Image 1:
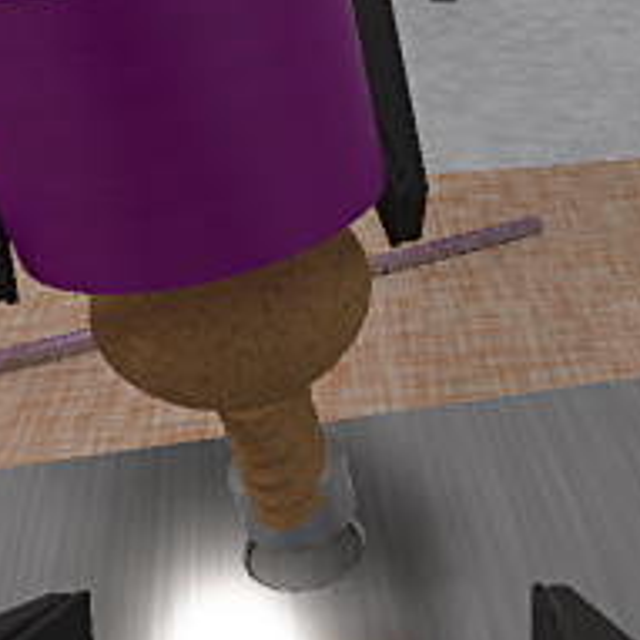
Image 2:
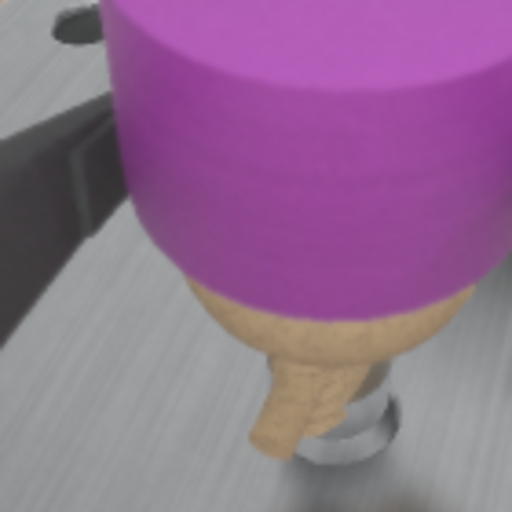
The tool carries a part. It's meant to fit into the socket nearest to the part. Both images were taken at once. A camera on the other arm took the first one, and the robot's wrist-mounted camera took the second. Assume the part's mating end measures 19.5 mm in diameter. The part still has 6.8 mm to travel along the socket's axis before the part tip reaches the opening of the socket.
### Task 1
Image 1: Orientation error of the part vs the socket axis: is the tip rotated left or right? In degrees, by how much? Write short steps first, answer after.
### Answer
Tip at (302,515)
50 mm back along its center line: (218,249)
If it were straight, that would be at (252,255)
The difference has a component of 32.2 px left
At about 7.16 px/mm, that's 32.2 / 7.16 = 4.5 mm
Its upper end leans asin(4.5 / 50) = 5° that way, so its tip points right
Answer: right, 5 degrees
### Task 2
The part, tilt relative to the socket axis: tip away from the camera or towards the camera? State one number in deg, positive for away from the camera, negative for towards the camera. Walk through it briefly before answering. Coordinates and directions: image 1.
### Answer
If it were straight, the part would be seen about 48° from end-on
It's seen about 53° from end-on
Its upper end leans 53 - 48 = 5° away from the camera, so its tip points towards the camera
Answer: -5
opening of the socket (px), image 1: (304,547)
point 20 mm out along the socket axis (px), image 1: (287,460)
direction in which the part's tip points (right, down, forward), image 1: [0.14, 0.79, 0.59]
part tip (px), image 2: (329,391)
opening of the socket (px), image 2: (336,413)
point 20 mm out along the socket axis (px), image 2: (328,338)
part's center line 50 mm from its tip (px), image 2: (331,185)
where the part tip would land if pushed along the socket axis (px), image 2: (332,415)
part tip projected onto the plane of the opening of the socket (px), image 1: (307,544)
